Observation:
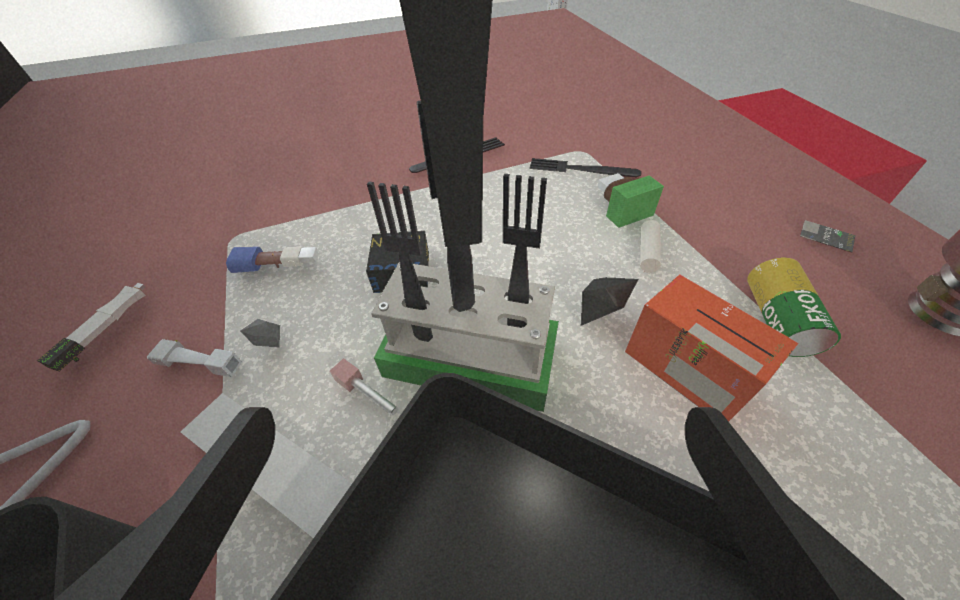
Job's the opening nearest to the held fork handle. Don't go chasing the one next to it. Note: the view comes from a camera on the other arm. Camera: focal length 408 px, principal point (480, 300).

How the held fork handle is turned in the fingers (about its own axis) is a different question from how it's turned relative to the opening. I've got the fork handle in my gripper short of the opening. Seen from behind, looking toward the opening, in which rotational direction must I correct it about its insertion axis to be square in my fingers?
Clockwise

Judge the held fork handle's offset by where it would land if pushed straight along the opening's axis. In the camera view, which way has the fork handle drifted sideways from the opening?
To the right

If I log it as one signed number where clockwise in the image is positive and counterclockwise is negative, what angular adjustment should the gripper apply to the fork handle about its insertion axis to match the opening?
33°
